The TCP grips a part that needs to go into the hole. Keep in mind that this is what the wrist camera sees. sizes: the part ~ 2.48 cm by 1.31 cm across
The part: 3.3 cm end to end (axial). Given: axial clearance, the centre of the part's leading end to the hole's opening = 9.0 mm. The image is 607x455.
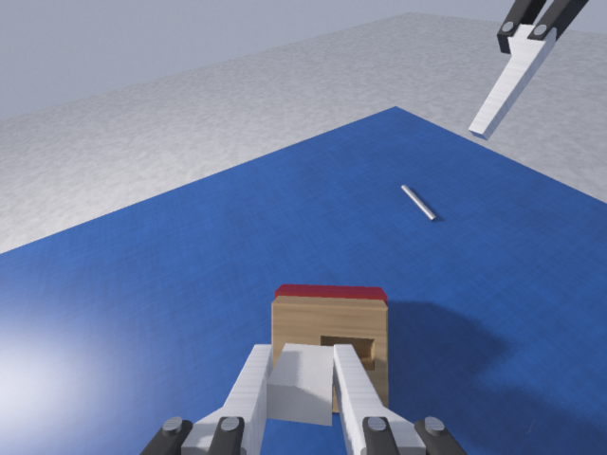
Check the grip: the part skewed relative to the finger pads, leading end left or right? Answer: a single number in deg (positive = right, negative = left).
9
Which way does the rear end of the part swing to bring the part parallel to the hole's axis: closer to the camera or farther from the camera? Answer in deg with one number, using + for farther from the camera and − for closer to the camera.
0
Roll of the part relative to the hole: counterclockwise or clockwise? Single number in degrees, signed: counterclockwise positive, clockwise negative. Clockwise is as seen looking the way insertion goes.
0
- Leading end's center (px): [309, 357]
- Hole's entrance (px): [347, 352]
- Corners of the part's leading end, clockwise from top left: [285, 343], [334, 346], [334, 372], [285, 368]
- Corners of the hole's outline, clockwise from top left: [320, 335], [374, 339], [374, 370], [320, 366]
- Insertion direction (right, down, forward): [0.14, 0.01, 0.99]
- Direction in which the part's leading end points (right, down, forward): [0.15, 0.00, 0.99]
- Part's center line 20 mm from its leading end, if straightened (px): [303, 382]
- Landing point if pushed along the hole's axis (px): [311, 349]
